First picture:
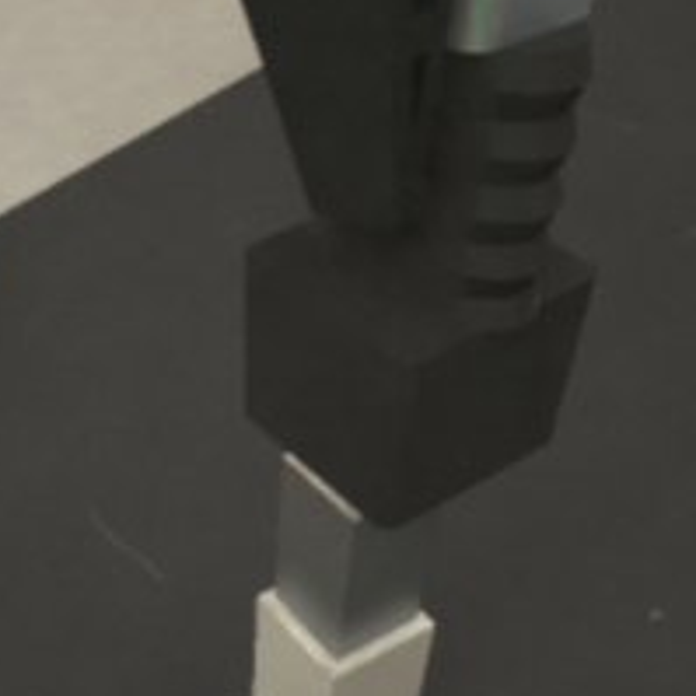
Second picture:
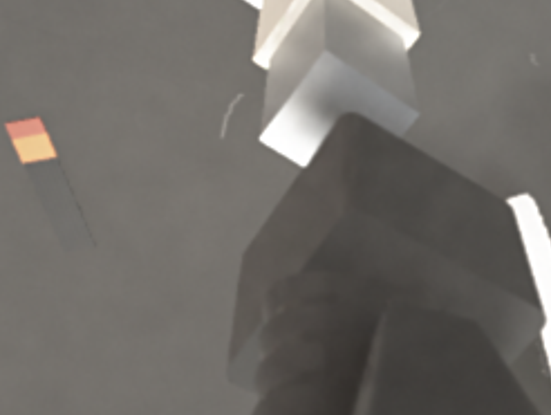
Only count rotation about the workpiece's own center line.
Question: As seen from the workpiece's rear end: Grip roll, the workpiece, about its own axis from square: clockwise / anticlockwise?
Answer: Clockwise

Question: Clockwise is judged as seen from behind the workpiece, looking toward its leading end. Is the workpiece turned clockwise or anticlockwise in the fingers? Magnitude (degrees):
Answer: Clockwise, 18°
